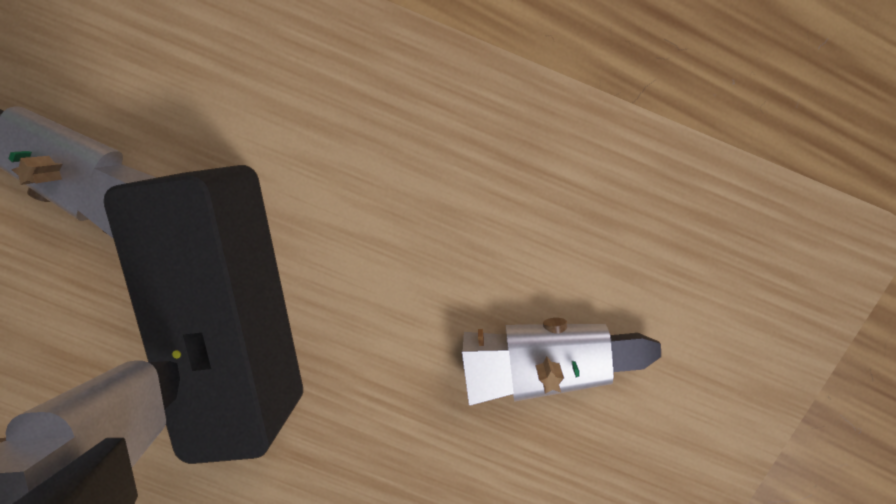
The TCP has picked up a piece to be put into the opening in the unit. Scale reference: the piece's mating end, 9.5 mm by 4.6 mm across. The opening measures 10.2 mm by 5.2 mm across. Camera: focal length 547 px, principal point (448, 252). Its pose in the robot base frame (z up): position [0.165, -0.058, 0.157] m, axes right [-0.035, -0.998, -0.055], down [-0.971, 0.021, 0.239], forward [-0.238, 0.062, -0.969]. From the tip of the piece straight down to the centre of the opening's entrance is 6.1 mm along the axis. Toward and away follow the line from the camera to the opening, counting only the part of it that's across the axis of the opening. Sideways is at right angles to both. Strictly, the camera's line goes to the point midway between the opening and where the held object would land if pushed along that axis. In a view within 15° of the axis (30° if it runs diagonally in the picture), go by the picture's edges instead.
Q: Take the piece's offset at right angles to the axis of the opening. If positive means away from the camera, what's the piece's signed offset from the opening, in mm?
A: +4 mm
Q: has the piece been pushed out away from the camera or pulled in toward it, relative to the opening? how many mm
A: pushed out away from the camera, 4 mm
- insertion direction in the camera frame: [0.05, -0.24, 0.97]
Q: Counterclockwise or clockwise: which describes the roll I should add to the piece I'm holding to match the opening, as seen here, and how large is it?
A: Counterclockwise, 3°.
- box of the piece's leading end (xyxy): [169, 363, 180, 379]
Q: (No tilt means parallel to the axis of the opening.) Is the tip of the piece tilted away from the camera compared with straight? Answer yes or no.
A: yes
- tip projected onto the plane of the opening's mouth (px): (187, 360)
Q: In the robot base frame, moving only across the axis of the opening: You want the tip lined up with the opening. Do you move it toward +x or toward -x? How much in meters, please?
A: 0.002 m +x
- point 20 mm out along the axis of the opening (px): (151, 389)
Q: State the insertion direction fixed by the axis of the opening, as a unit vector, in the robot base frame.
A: [0.00, 0.00, -1.00]
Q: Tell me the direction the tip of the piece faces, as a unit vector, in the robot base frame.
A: [-0.05, 0.06, -1.00]
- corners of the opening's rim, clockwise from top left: (182, 334), (202, 332), (211, 369), (192, 371)
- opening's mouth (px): (197, 351)
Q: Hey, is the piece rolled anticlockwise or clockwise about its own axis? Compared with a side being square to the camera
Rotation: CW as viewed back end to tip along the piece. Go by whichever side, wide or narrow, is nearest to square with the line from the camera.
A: clockwise
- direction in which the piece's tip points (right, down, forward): [0.00, -0.19, 0.98]
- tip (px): (174, 371)
